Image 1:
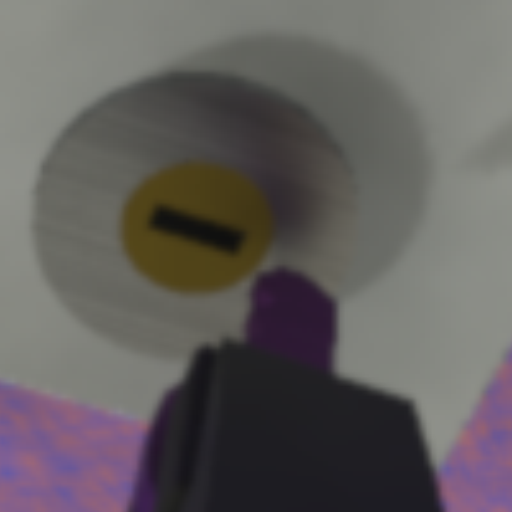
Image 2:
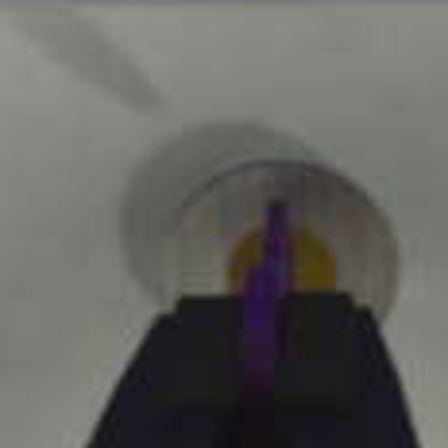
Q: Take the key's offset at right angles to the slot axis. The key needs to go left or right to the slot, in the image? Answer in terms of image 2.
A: Right
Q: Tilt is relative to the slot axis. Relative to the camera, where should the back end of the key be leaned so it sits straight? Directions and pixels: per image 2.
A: Toward the camera
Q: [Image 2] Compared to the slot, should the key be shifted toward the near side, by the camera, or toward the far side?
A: Toward the far side, 9.6 mm.
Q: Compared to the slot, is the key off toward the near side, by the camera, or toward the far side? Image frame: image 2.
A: Toward the near side, 9.6 mm.
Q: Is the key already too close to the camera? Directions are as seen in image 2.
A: Yes
